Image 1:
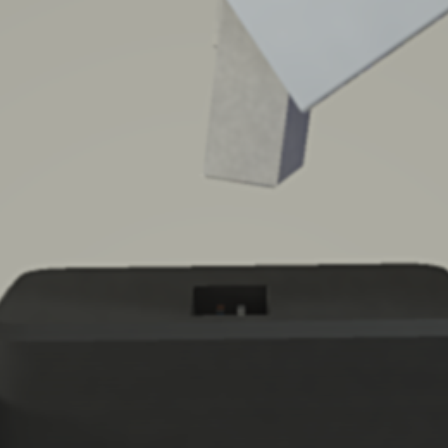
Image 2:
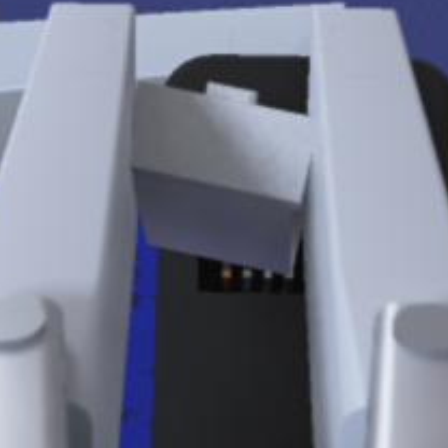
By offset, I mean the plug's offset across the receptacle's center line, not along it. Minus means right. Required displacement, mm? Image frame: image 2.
-3.9 mm
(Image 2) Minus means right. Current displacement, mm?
3.9 mm
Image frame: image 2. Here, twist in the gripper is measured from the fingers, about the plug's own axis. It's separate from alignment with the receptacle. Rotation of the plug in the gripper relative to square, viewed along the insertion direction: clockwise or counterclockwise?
Clockwise
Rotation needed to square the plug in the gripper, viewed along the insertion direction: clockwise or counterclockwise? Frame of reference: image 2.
Counterclockwise
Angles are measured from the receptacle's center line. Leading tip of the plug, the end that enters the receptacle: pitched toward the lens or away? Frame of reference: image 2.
Away
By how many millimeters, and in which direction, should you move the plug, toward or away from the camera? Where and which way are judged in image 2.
2.5 mm away from the camera
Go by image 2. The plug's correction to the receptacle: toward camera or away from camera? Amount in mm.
Away from camera, 2.5 mm.
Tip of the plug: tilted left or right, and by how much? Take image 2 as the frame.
Right by 1.9°
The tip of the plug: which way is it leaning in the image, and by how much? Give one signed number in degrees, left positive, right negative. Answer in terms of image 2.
-1.9°
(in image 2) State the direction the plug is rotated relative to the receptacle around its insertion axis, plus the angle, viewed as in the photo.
clockwise, 12.6°
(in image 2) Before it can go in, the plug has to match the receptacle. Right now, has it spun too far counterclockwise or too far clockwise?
clockwise
